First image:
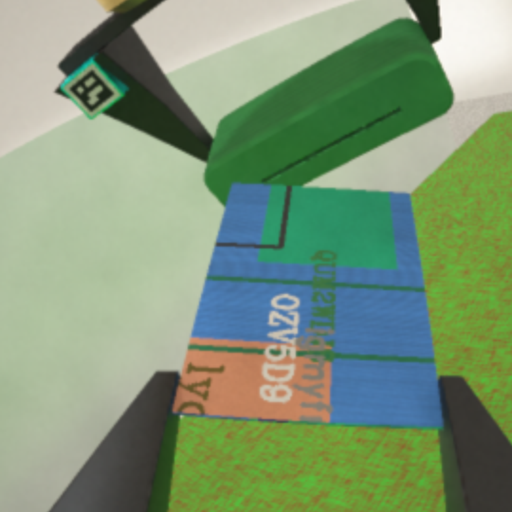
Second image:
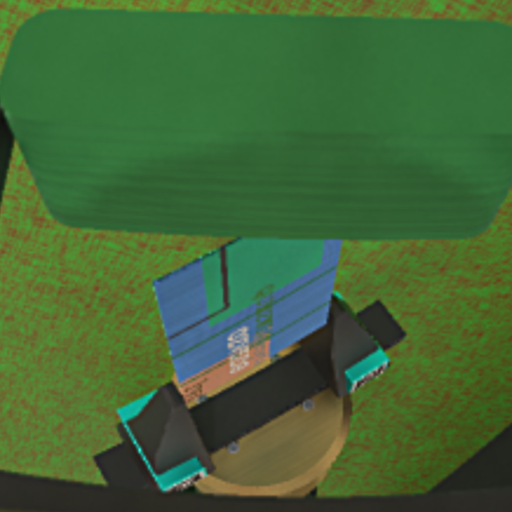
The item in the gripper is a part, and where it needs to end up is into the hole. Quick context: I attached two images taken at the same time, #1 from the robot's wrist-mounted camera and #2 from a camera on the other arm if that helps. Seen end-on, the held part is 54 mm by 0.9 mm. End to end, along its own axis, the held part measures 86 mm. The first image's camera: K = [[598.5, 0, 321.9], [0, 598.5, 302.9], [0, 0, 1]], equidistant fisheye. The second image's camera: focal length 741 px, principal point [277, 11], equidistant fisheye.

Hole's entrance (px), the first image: [329, 146]
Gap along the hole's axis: 22 mm

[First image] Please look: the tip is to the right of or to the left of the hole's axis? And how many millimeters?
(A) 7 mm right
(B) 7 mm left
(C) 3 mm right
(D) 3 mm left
D

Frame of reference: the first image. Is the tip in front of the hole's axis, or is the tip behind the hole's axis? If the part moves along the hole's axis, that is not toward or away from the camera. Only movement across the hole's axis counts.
Behind

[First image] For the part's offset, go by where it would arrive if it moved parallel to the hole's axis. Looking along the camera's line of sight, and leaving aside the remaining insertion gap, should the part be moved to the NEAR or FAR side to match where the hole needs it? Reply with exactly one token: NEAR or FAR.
NEAR
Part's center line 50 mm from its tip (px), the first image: [314, 299]
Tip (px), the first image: [321, 188]

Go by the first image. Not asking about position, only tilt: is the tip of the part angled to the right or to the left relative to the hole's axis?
Right

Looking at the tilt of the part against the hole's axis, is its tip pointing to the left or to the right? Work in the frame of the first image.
Right
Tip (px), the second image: [257, 228]

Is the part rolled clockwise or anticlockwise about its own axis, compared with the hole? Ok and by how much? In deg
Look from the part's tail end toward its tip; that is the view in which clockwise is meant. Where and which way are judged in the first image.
Clockwise, 34.6 degrees

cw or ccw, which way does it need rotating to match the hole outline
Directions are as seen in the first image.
ccw
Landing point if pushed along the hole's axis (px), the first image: [320, 150]

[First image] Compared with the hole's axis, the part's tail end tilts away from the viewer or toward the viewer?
Toward

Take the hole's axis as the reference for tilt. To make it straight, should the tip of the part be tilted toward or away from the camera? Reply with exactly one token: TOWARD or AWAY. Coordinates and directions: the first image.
TOWARD
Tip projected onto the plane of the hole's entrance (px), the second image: [257, 176]
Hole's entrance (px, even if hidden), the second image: [272, 175]
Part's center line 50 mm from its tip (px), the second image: [257, 318]
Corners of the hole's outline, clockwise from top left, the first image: [263, 180], [397, 109], [399, 112], [265, 182]
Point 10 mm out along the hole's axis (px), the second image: [272, 200]
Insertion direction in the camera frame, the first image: [-0.01, -0.72, 0.70]

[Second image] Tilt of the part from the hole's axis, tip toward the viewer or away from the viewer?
Away

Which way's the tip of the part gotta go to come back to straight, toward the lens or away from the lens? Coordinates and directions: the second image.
Toward

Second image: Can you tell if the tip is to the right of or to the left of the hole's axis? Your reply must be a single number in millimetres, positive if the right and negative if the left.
-3

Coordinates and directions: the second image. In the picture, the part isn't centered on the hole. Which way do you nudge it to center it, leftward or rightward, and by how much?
Rightward, 3 mm
